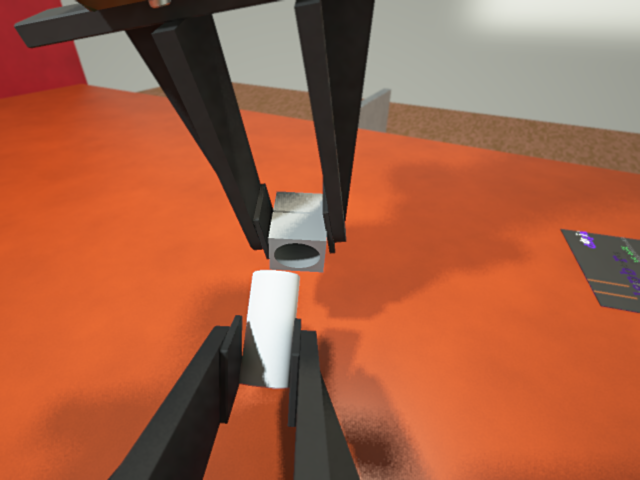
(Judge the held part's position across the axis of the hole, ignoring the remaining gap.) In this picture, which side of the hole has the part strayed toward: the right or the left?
It has strayed toward the left.
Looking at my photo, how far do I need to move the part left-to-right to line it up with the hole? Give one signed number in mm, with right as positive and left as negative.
+6.9 mm
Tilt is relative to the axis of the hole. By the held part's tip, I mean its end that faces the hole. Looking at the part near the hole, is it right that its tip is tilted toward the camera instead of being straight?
Yes
